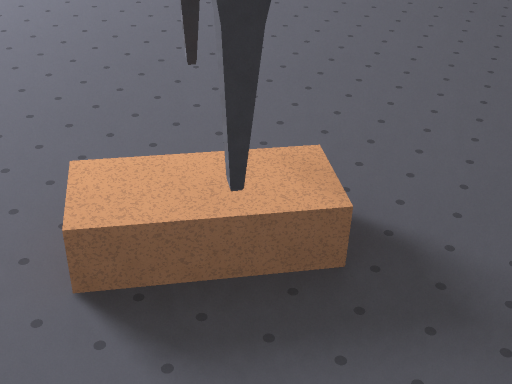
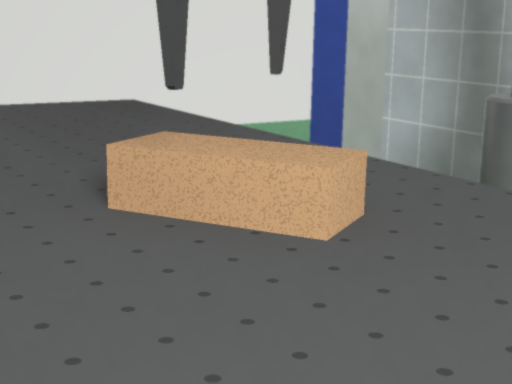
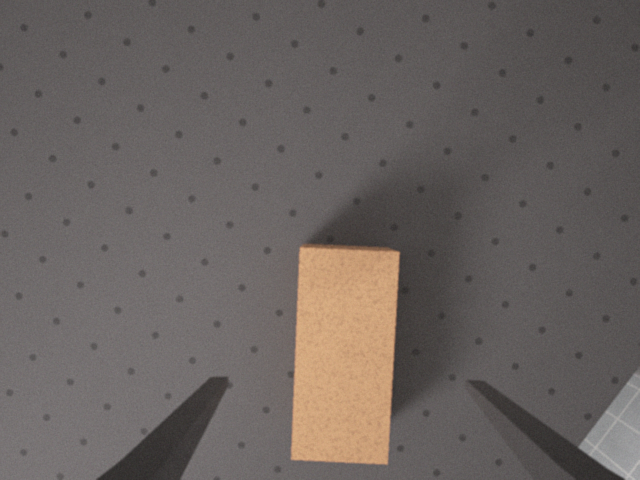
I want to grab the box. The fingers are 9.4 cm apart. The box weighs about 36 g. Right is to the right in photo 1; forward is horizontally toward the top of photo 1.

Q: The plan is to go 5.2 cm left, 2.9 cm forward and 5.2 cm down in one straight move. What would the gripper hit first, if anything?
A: The box
